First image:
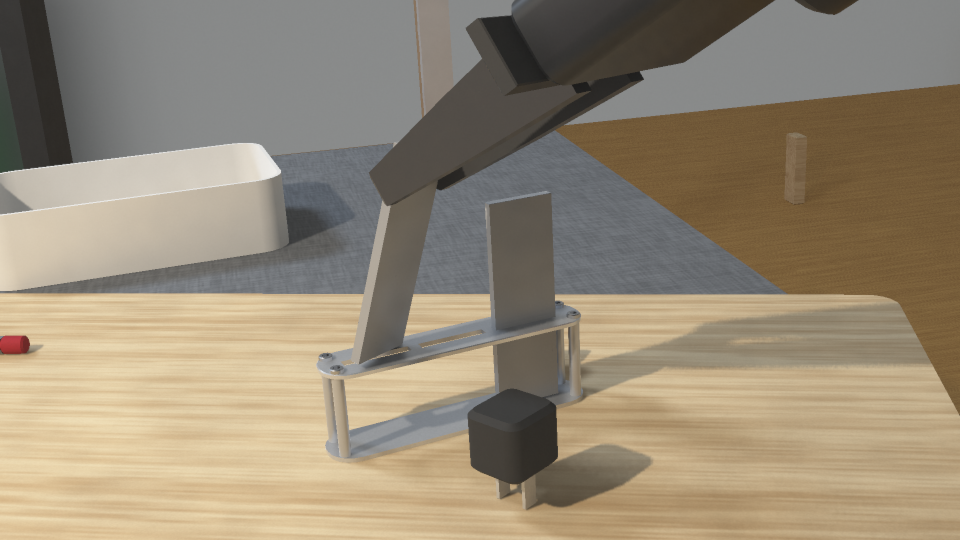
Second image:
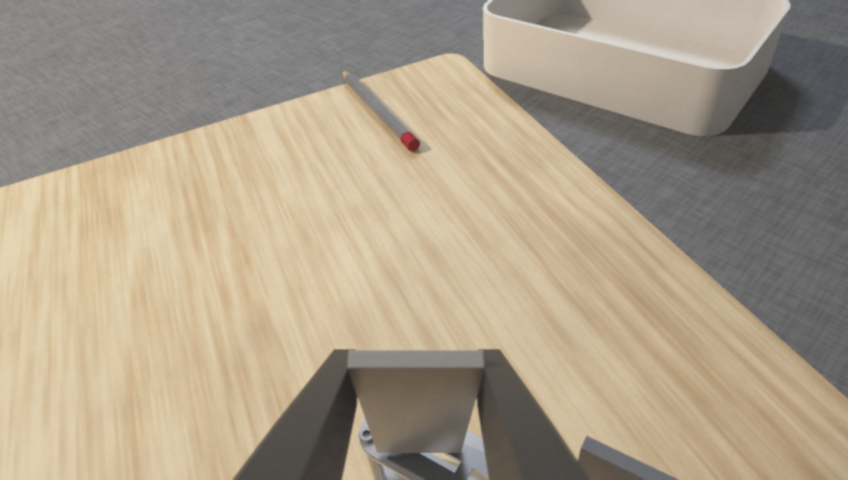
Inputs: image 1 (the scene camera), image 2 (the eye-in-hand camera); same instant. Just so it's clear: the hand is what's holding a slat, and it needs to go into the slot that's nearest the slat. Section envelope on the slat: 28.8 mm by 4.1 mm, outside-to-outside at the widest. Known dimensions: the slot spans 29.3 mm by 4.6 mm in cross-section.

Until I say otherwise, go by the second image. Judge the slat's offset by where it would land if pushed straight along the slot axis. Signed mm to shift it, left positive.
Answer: -1 mm
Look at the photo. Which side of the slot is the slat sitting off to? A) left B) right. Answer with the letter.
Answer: A
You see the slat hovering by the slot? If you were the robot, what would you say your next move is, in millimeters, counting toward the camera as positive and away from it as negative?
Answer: -1 mm
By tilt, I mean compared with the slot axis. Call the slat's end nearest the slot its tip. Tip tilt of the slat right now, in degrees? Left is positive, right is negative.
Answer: +2°
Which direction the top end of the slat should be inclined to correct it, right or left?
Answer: It should be inclined to the left.
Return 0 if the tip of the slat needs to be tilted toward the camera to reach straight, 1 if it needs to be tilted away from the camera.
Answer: 0
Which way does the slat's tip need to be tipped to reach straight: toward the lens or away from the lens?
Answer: Toward the lens, by 16°.
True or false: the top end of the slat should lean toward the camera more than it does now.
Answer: False
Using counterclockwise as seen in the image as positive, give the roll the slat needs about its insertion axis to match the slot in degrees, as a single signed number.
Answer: -31
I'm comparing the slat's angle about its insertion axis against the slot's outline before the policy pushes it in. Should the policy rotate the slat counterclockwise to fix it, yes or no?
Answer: No.
